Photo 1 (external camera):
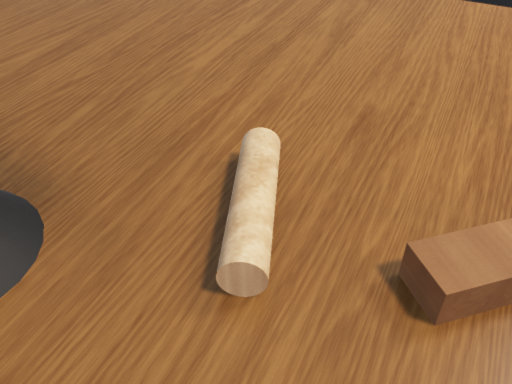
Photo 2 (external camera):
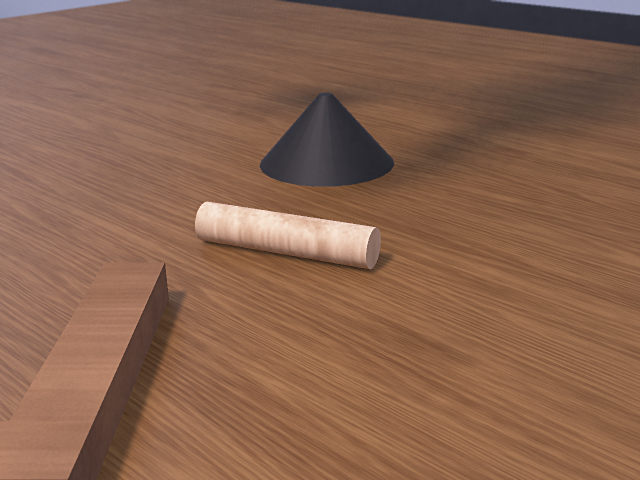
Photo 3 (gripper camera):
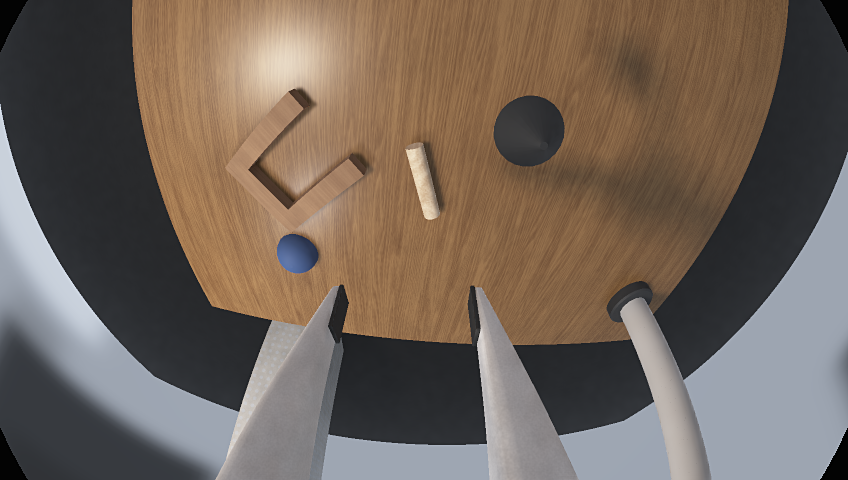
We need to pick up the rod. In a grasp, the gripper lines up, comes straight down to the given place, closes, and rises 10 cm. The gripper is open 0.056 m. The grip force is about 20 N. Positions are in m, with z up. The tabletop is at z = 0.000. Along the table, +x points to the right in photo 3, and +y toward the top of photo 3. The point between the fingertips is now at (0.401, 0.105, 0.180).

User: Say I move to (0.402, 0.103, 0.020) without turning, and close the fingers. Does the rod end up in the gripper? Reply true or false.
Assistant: false

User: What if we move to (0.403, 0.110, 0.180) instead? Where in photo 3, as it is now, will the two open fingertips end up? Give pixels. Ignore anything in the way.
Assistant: (348, 286) and (474, 287)

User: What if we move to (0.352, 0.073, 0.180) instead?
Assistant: (277, 324) and (369, 332)
